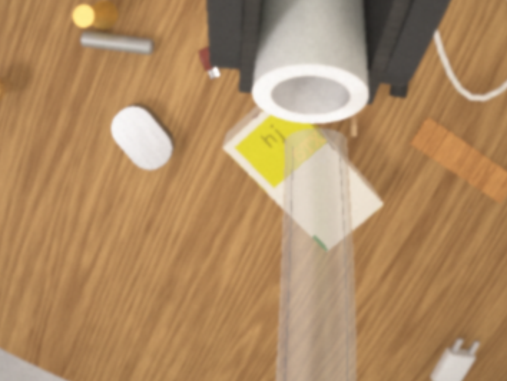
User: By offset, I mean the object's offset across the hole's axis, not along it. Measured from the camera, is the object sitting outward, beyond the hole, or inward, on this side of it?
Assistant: Inward
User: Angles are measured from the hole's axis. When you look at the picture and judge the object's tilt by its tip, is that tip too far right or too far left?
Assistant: The tip is too far left.
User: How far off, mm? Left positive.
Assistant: -1 mm
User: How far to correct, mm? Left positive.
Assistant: 1 mm
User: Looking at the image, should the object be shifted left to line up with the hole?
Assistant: Yes
